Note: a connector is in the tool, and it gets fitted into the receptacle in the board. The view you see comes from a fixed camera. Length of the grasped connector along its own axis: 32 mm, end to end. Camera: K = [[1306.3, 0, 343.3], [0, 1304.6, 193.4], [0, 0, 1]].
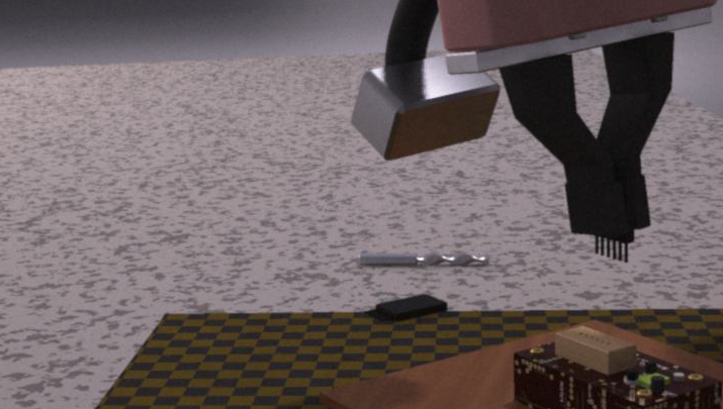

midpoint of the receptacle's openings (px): [595, 338]
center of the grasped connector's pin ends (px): [611, 257]
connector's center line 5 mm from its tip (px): [611, 242]
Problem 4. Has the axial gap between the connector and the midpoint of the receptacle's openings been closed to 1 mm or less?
no
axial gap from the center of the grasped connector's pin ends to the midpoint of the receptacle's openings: 27.1 mm
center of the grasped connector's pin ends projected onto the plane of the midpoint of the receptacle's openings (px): [611, 340]
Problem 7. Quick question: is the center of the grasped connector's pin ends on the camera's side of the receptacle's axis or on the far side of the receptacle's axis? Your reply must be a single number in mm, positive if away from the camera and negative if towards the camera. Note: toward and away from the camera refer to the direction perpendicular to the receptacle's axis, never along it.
-1.8
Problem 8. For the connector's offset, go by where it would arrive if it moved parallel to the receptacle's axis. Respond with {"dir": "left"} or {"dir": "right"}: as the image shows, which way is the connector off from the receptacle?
{"dir": "right"}
